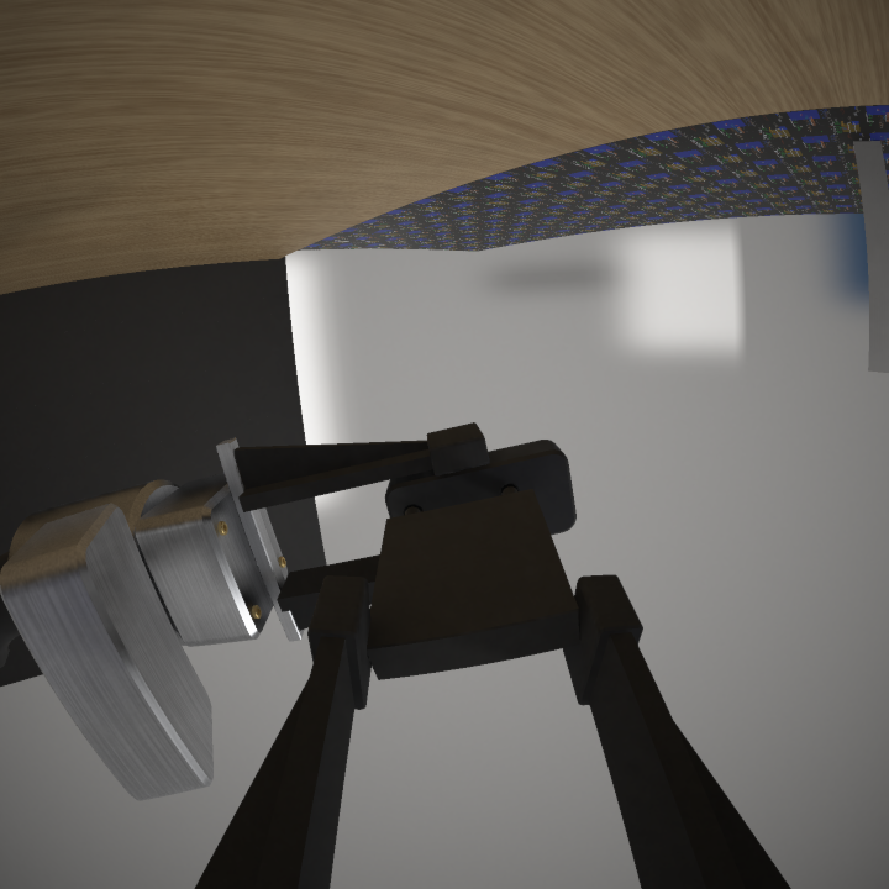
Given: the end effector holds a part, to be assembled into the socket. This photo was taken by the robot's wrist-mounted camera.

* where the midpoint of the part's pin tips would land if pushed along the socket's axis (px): [461, 502]
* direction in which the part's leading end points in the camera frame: [-0.01, -0.34, 0.94]
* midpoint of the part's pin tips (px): [461, 503]
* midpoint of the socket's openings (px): [461, 502]

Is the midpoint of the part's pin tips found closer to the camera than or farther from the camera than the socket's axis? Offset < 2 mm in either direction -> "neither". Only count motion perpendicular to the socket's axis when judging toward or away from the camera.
neither
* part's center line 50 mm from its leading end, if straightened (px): [468, 576]

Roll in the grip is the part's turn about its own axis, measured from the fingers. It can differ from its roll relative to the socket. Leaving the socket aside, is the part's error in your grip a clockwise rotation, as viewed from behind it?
No

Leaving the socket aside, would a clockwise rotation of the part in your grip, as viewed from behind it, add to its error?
No
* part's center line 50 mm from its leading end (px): [469, 595]

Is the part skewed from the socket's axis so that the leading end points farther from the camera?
no

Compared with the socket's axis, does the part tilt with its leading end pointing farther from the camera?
no

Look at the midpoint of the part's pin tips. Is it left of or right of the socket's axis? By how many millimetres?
0.0 mm
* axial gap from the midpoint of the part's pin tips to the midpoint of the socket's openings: 0.6 mm
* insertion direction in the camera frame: [0.00, -0.23, 0.97]
